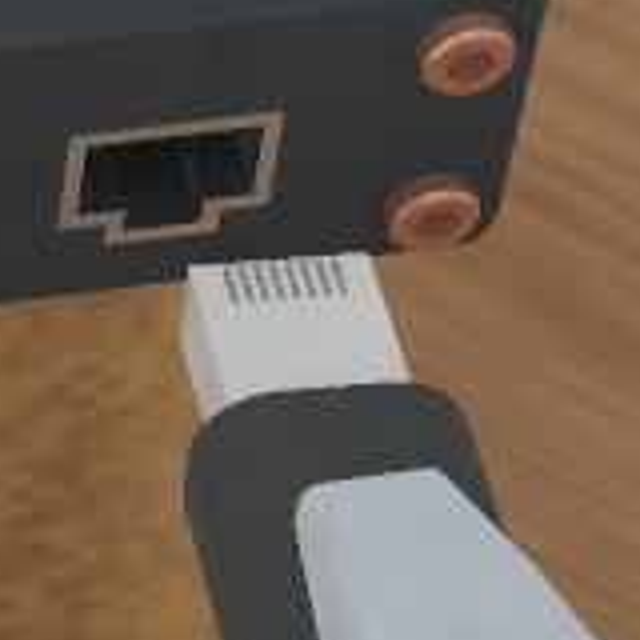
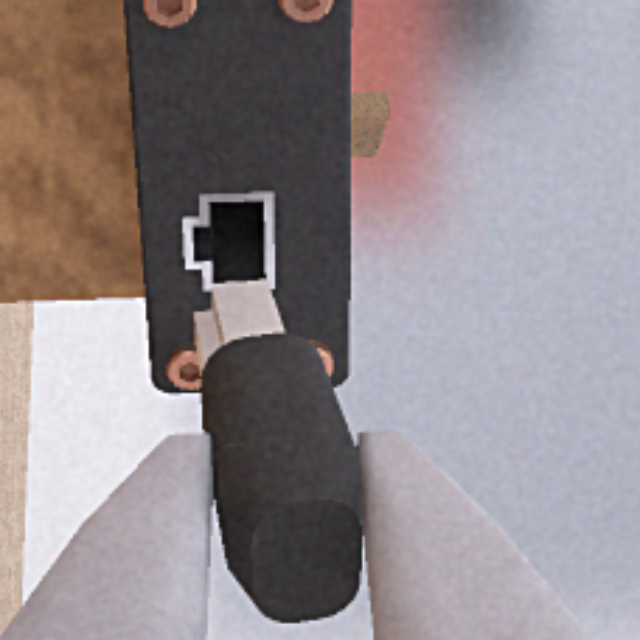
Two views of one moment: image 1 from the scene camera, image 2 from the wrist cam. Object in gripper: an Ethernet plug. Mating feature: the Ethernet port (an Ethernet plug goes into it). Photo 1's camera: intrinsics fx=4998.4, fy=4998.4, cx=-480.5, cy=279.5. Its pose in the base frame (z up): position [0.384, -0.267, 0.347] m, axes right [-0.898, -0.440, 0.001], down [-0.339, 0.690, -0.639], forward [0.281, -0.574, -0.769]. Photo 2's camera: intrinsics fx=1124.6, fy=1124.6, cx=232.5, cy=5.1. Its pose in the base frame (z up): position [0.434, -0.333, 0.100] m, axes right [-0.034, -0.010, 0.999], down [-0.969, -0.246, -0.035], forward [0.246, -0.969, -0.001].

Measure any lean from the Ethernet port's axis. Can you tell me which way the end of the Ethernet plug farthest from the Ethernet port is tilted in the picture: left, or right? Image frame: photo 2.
Right
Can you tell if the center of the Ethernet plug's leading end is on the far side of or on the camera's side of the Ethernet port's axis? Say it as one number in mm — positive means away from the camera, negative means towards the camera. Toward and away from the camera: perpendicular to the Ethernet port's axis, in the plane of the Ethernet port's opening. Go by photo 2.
3.9
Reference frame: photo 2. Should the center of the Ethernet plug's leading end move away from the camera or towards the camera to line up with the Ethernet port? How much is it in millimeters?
towards, 3.9 mm
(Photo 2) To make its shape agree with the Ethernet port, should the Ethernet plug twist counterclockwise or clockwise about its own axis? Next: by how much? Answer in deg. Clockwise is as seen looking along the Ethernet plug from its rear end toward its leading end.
0°
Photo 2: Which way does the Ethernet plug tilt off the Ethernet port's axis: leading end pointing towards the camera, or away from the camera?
away
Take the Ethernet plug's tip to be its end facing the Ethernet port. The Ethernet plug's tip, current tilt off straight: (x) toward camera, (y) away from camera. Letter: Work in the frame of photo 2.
y
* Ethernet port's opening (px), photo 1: [170, 170]
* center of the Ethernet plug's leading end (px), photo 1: [272, 295]
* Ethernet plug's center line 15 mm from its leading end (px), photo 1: [323, 457]
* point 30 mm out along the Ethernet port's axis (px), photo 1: [288, 532]
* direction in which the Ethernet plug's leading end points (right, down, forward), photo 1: [-0.10, -0.67, 0.74]
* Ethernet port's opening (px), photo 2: [237, 242]
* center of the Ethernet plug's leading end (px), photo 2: [240, 324]
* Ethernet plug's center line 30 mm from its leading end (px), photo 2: [290, 503]
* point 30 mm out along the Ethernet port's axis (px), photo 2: [242, 405]
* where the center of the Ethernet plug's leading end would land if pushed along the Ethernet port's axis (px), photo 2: [239, 268]
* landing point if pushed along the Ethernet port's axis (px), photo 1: [228, 162]
